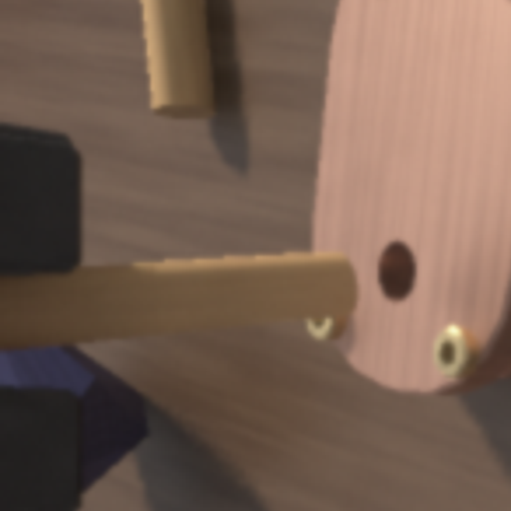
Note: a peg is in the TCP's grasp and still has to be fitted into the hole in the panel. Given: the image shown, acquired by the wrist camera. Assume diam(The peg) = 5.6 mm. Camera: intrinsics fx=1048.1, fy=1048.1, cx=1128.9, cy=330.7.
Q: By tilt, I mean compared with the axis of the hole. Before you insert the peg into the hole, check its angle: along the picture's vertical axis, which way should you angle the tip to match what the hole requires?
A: Down

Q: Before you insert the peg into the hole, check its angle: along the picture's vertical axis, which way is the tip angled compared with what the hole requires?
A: Up

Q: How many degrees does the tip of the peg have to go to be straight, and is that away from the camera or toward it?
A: 6°, away from the camera

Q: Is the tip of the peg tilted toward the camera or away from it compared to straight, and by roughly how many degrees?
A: Toward the camera, 6°

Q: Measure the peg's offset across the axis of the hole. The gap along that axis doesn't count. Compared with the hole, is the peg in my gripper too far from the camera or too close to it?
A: It's too close to the camera.

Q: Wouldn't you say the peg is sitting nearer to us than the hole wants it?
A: Yes

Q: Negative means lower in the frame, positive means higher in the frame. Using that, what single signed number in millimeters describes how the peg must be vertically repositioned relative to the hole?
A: +1.3 mm

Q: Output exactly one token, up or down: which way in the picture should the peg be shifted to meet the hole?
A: up
